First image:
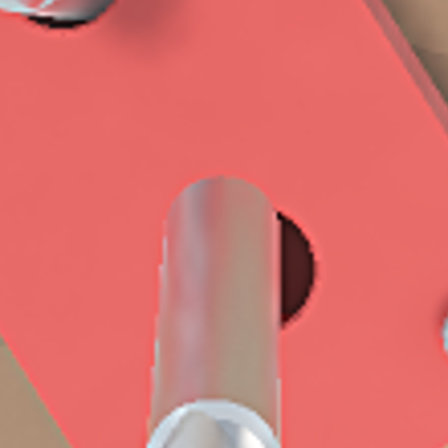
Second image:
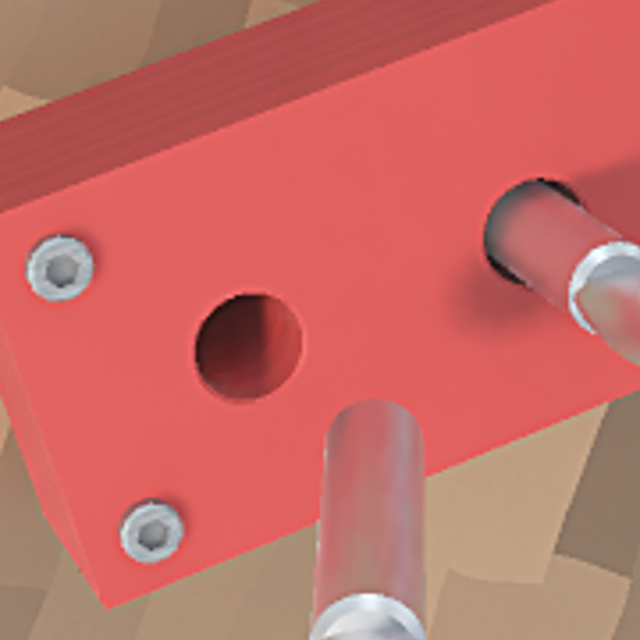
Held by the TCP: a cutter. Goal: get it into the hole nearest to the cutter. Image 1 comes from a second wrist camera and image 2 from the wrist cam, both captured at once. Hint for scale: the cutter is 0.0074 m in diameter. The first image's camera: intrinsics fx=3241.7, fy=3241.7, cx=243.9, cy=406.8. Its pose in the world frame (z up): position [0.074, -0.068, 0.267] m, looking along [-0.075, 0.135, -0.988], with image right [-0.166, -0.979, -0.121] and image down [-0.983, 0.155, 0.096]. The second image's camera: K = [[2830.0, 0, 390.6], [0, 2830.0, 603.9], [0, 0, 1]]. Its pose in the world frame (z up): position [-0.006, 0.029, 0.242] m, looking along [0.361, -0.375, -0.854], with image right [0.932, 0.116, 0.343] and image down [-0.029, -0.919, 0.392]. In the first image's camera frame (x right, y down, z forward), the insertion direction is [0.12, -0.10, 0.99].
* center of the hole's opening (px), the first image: (251, 269)
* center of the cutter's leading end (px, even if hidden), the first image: (222, 225)
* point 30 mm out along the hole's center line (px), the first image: (194, 295)
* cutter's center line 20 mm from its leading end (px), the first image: (217, 349)
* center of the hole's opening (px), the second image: (250, 348)
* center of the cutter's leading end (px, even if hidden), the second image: (374, 441)
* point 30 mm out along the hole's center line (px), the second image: (377, 481)
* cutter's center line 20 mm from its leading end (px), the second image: (371, 550)
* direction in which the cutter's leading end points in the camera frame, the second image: [0.01, -0.42, 0.91]
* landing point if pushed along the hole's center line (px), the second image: (294, 360)
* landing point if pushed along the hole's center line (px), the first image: (256, 214)
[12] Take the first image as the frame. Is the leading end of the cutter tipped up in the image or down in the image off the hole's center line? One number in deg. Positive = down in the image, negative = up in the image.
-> -19
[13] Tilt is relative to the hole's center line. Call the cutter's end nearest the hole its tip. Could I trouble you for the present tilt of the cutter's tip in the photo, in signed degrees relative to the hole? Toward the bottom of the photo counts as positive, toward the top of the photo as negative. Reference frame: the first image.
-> -19°
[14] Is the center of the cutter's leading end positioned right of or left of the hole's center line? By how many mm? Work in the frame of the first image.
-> 0.3 mm right
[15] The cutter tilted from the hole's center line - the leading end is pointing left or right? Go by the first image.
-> left
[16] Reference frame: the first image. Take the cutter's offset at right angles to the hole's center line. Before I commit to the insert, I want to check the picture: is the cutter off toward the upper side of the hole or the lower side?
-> It's off toward the upper side in the picture.
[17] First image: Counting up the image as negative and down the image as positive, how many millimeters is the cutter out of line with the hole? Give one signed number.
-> -3.9 mm
